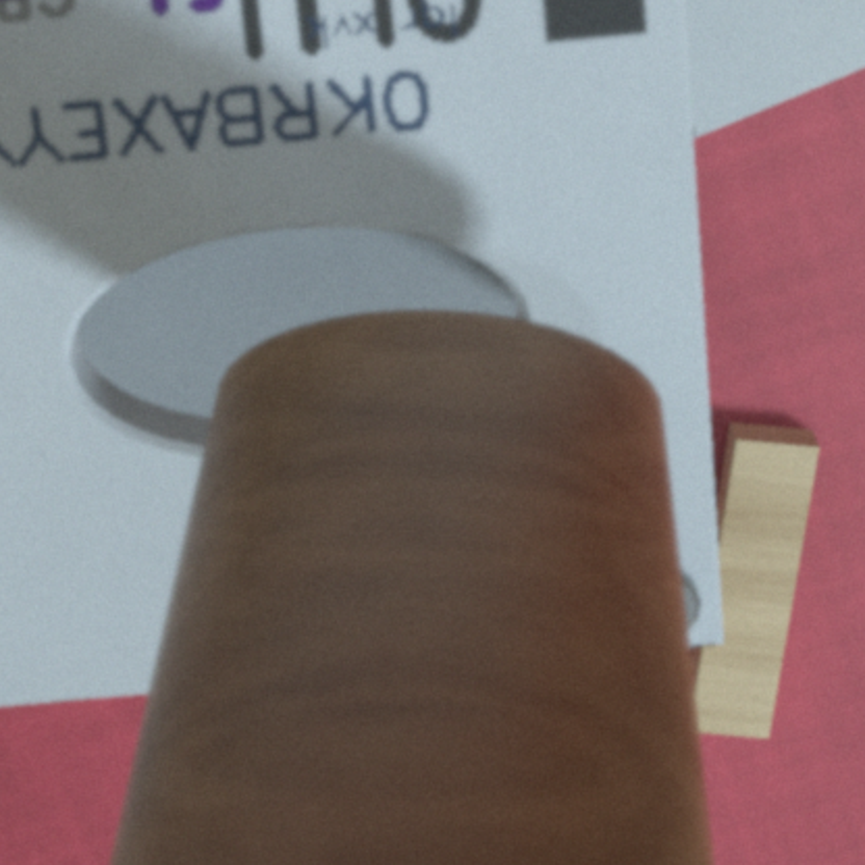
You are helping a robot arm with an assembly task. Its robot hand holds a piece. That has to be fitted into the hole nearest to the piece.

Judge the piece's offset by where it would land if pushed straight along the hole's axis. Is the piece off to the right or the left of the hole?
It's off to the right.
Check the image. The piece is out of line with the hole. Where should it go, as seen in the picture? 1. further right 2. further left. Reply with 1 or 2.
2
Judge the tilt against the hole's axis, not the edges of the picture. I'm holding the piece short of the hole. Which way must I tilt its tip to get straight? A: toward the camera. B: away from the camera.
B
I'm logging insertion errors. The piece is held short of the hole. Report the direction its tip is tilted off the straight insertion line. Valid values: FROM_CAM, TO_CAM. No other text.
TO_CAM
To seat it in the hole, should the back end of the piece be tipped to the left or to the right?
right
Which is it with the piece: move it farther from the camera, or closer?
Move it farther from the camera, 1.6 mm.
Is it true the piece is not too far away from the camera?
Yes
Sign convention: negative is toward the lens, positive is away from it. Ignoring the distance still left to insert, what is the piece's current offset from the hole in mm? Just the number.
-1.6
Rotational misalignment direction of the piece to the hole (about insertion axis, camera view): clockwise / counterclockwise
clockwise
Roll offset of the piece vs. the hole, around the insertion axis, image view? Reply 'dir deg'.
cw 6
